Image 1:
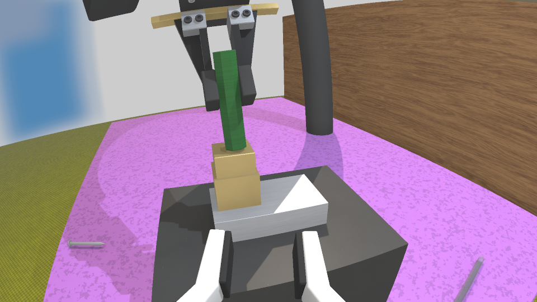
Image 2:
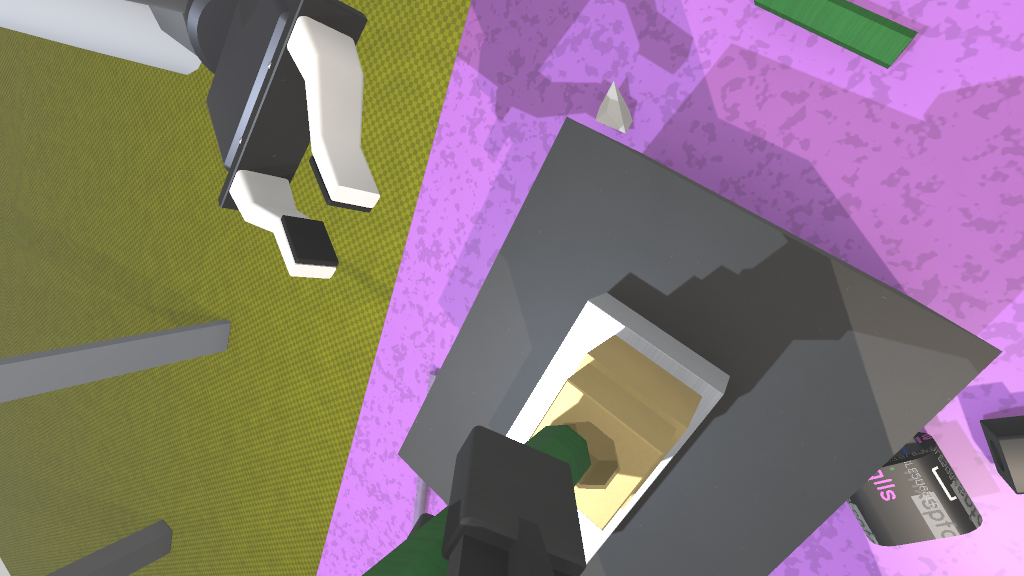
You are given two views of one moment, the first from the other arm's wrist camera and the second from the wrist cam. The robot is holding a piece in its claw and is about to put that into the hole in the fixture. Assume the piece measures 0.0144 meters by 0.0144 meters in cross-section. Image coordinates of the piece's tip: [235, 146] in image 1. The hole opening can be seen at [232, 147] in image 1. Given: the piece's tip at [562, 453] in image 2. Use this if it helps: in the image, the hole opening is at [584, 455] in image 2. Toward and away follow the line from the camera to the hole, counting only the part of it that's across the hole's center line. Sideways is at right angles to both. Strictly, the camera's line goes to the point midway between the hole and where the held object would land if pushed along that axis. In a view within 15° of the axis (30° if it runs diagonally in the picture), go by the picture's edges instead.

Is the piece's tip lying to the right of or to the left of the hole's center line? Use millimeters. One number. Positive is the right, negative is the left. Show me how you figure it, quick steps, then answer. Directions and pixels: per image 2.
Leading end at [562, 453], hole at [584, 455]
Gap along the axis ≈ 2.2 mm
Pushed straight in, it lands at [565, 449]
Its miss has a component of 17.8 px to the left
Scale that way ≈ 4.13 px/mm
Offset = 17.8 / 4.13 = 4.3 mm
Final answer: -4.3

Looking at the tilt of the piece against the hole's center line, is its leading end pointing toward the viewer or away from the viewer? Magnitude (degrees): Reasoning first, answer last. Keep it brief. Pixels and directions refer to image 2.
If it were straight, the piece would be seen about 35° from end-on
It's seen about 32° from end-on
Its tail end leans 35 - 32 = 3° toward the viewer, so its leading end points away from the viewer
Final answer: 3° away
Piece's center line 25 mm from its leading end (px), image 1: [231, 112]
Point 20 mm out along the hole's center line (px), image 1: [229, 121]
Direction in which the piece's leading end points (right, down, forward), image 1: [0.08, 0.91, 0.40]
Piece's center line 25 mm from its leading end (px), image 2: [517, 499]
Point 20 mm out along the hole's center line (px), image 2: [551, 494]
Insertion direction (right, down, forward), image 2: [0.49, -0.12, 0.86]
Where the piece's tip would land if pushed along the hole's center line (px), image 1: [236, 149]

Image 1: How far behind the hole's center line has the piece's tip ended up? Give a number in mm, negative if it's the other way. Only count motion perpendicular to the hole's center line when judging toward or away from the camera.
-4.3

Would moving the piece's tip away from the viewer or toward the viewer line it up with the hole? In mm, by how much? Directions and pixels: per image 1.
4.3 mm away
